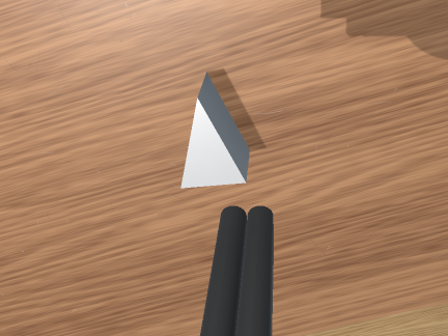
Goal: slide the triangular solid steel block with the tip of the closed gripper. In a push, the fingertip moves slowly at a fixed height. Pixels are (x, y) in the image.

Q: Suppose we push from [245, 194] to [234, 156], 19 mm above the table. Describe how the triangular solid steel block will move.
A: It slides, and turns counterclockwise by about 20° (seen from above).
